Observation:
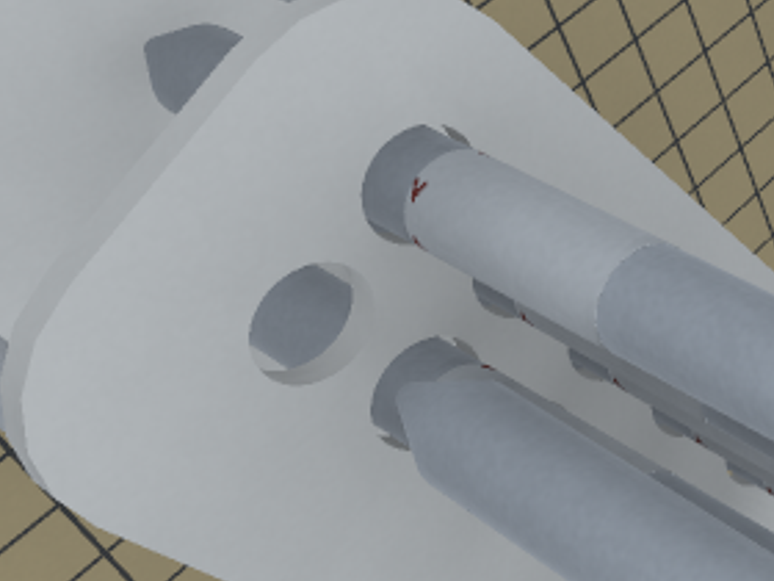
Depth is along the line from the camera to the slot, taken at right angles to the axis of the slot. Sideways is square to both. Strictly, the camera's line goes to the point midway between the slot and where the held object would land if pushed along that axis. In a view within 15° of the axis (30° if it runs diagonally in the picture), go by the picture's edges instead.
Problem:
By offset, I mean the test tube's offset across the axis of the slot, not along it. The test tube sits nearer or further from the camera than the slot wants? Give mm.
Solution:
Further, 4.0 mm.
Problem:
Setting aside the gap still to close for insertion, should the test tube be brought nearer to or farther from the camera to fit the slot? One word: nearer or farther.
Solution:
nearer
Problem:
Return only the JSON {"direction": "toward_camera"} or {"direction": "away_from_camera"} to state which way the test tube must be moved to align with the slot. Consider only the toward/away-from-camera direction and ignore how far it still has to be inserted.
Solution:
{"direction": "toward_camera"}
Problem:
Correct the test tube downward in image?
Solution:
No
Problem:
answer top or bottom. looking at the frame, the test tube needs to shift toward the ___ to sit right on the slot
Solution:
top
